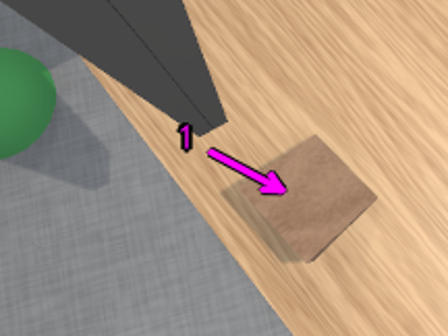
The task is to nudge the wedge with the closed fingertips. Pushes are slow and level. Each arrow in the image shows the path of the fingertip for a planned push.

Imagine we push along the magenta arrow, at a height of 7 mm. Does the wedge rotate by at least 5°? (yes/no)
no
